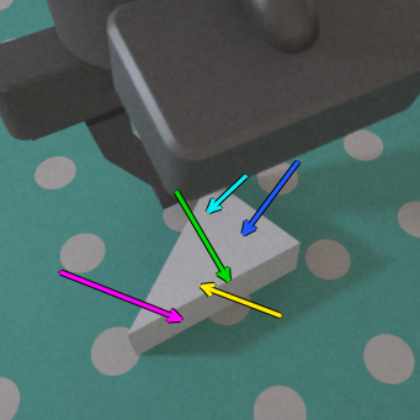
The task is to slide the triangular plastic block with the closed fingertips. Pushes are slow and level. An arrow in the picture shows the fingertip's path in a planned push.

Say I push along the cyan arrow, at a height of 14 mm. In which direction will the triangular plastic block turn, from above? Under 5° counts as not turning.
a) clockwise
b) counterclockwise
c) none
b
